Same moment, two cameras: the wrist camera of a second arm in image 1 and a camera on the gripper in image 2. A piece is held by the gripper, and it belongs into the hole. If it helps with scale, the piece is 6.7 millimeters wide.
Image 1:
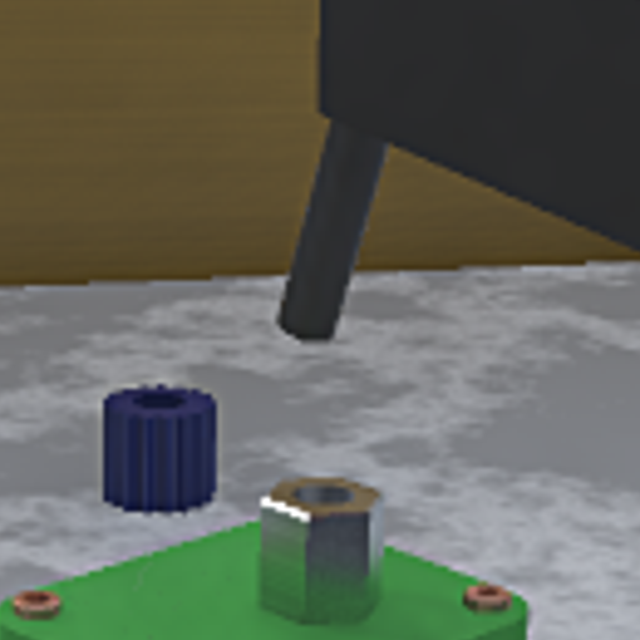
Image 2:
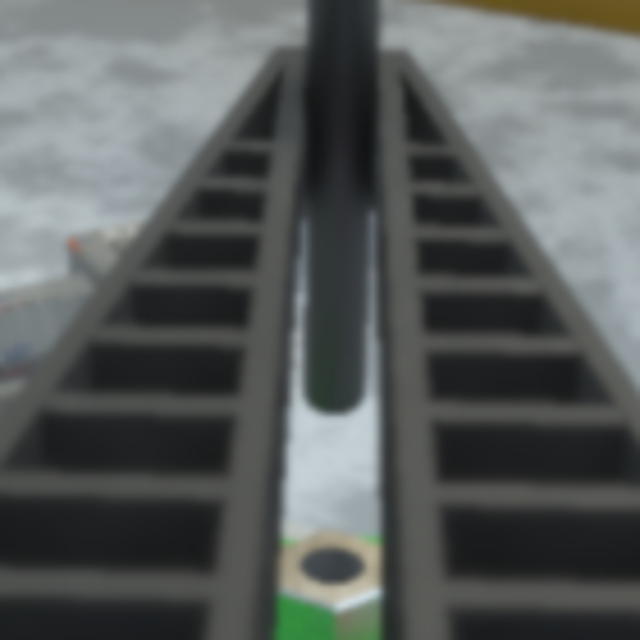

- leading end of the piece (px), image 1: (305, 326)
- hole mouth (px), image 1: (323, 495)
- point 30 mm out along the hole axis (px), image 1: (332, 232)
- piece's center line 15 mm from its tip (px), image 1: (338, 207)
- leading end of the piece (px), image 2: (334, 392)
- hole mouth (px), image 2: (332, 565)
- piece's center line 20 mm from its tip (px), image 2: (337, 253)
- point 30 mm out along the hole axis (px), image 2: (338, 312)
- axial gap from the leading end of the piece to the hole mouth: 18.7 mm
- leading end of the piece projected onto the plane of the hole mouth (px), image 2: (330, 545)
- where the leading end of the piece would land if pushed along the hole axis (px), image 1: (300, 486)

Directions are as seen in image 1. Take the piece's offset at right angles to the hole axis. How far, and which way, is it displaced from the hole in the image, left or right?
2.6 mm left

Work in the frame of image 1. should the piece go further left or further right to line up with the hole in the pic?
further right

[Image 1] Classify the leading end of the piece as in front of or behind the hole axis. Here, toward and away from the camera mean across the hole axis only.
behind

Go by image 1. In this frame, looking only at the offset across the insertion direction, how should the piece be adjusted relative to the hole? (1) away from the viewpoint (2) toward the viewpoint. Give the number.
2

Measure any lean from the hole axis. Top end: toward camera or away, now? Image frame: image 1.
toward

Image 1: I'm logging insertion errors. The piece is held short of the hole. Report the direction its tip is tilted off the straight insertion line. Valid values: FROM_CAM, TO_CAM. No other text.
FROM_CAM
